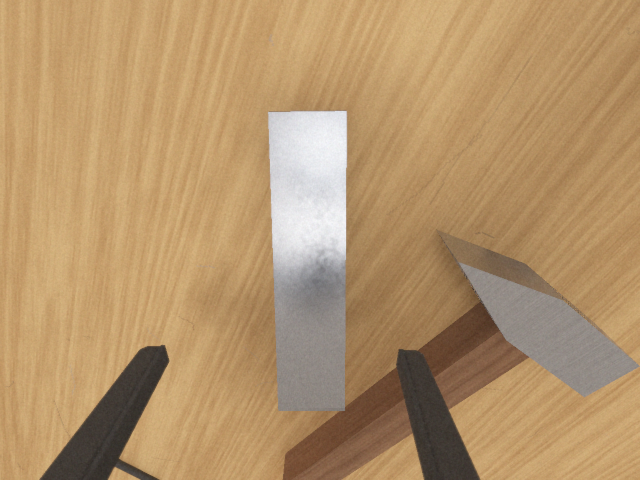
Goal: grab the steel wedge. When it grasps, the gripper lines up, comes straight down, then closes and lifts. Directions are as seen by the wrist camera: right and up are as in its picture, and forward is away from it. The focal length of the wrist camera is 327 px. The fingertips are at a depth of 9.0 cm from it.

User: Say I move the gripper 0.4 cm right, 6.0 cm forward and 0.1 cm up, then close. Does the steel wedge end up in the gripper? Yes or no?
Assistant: Yes

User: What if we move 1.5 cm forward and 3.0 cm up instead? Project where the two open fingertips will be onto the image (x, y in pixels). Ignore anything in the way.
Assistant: [189, 241] and [386, 244]

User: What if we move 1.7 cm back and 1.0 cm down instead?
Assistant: [133, 423] and [414, 428]

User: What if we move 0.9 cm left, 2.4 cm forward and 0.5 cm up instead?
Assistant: [173, 314] and [354, 317]

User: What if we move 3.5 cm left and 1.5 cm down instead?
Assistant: [39, 406] and [268, 410]

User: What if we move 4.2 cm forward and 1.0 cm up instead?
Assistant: [217, 291] and [372, 293]

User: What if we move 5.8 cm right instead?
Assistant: [380, 352] and [609, 356]

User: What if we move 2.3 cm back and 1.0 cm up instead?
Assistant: [113, 343] and [421, 348]

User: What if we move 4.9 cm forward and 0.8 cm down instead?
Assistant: [221, 332] and [370, 335]
